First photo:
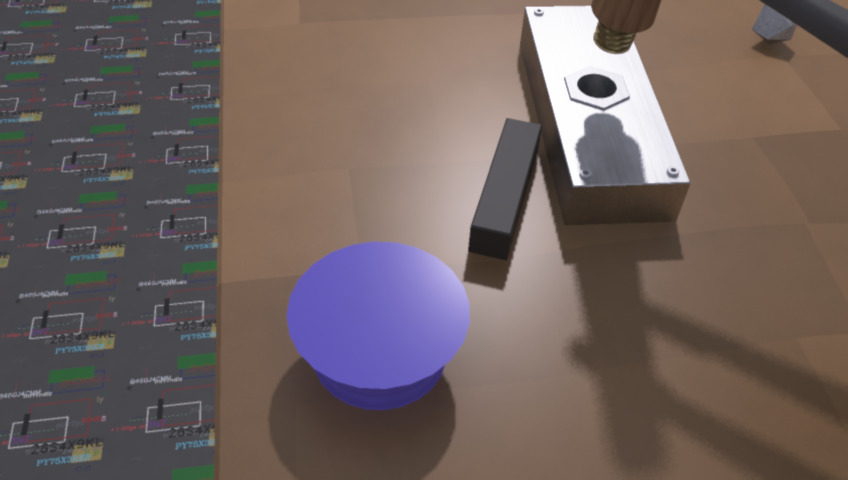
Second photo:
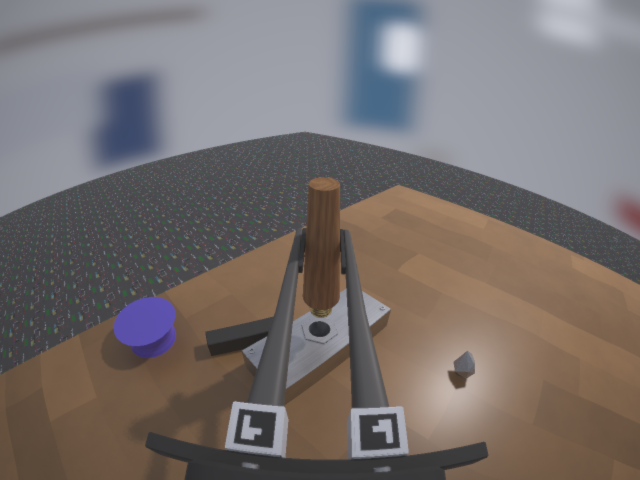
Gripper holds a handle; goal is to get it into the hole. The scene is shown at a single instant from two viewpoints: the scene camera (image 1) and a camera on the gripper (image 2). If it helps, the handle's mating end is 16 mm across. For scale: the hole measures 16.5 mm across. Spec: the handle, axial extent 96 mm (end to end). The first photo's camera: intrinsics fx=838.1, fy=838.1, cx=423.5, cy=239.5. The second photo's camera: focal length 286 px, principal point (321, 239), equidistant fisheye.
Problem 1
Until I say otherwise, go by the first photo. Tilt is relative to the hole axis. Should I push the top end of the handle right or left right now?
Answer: Left

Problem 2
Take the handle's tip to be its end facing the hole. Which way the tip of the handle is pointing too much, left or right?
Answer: It points too much to the left.

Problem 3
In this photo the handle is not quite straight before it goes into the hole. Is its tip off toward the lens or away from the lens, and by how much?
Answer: Away from the lens, 3.9°

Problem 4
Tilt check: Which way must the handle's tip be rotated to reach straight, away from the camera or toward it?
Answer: The tip must be rotated 3.9° toward the camera.

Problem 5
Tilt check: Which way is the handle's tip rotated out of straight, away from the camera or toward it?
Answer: The tip is rotated 3.9° away from the camera.

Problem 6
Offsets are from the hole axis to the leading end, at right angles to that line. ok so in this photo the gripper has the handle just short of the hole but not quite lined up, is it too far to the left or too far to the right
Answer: too far to the right
